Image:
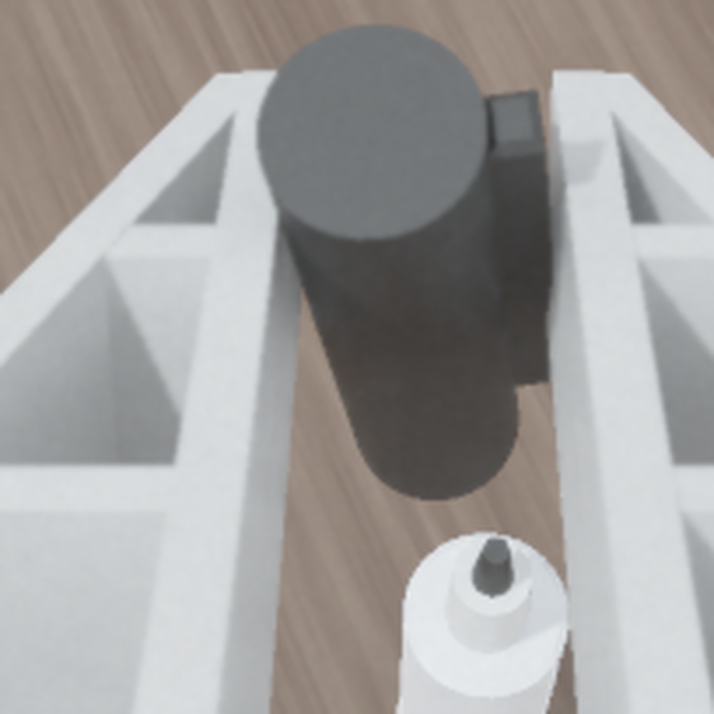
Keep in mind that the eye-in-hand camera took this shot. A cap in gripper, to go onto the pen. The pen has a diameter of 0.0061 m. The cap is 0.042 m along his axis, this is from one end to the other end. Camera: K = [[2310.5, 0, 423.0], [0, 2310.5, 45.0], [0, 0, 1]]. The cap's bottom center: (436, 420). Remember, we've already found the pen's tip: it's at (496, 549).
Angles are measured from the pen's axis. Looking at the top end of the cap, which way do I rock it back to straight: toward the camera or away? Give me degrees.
Away from the camera, 5°

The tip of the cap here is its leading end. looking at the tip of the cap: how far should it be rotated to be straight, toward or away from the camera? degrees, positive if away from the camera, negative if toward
-5°

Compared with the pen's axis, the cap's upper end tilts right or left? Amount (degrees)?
left, 5°

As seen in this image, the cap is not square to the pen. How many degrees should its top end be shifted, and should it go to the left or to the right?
5 degrees, to the right

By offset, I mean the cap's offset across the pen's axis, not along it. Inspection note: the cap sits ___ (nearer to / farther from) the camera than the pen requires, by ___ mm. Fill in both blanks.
Nearer to, 0.8 mm

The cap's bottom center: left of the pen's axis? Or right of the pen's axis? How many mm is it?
left, 4.6 mm
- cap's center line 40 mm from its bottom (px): (375, 150)
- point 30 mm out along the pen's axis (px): (522, 384)
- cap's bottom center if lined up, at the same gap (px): (517, 416)
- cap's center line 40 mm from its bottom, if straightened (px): (460, 84)
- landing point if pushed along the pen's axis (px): (426, 553)
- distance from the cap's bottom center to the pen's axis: 4.6 mm
